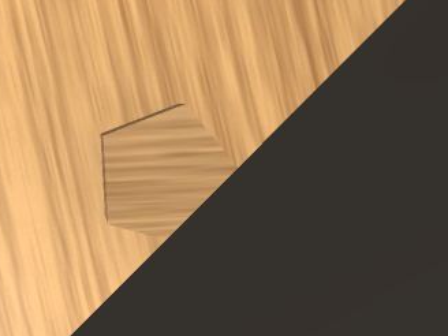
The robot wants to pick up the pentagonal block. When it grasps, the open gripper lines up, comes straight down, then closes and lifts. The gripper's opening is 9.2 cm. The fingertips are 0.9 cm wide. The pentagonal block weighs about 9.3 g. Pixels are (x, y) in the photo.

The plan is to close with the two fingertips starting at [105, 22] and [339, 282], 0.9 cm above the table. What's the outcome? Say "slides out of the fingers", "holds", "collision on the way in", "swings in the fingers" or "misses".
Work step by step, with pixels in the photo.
Way in: clear.
The fingers overlap it by 0.9 cm from their tips.
Width at the pads: 2.4 cm
Once gripped, the pads press on it about 20° from head-on.
Weight: about 9.3 g
Center of mass: [162, 174], 1.4 cm horizontally from the middle of where it's gripped
The pads can hold that.
Answer: holds
